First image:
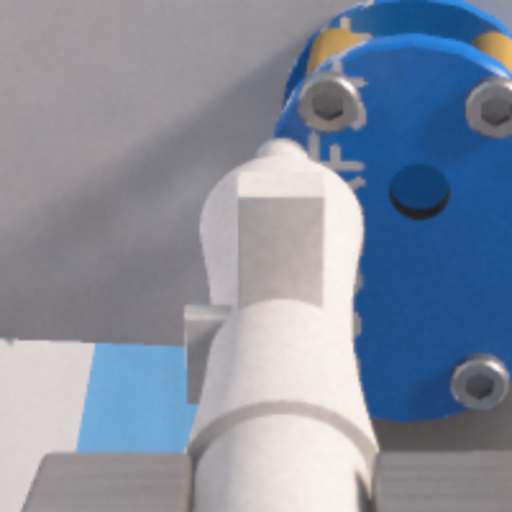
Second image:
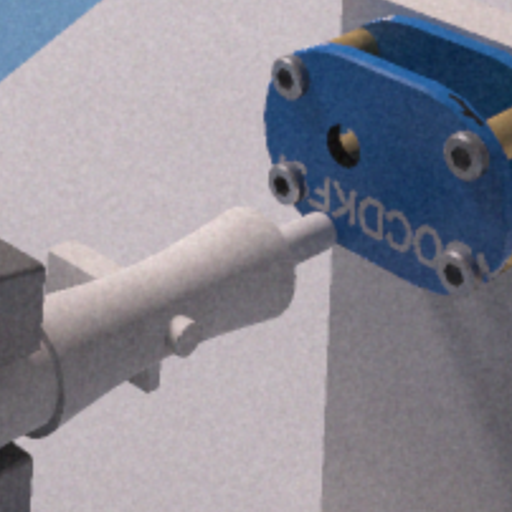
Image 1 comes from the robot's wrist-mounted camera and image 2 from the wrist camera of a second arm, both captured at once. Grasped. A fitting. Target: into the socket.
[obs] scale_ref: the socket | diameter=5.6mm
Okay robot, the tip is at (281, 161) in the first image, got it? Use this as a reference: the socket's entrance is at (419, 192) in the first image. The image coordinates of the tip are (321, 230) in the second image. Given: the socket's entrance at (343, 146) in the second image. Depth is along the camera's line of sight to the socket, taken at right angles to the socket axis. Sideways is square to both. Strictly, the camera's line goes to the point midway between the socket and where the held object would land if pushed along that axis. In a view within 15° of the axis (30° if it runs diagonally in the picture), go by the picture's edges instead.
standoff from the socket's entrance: 0.3 mm

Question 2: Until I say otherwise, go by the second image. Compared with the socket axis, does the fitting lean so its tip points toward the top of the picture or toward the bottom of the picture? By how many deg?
down, 1°
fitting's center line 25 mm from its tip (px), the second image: (182, 295)
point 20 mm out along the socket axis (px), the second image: (224, 201)
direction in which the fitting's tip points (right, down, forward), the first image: [-0.01, -0.50, 0.87]
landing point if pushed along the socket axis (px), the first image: (281, 160)

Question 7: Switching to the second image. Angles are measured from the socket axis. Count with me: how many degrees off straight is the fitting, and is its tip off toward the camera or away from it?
6 degrees, away from the camera.

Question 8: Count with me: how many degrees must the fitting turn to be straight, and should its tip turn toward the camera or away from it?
6 degrees, toward the camera.
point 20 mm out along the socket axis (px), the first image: (416, 289)
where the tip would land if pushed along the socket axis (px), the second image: (323, 229)
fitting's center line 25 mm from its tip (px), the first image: (281, 302)

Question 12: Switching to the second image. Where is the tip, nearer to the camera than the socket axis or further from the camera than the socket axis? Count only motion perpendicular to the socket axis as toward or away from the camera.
further

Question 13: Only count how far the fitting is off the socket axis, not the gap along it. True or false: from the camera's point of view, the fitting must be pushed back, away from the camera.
False

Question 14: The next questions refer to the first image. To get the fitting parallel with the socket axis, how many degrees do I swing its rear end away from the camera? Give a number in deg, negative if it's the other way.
-3

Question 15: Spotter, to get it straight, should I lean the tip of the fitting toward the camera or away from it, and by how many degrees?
Away from the camera, 3°

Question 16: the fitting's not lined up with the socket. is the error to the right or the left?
to the left

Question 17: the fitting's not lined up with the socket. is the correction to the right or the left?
to the right
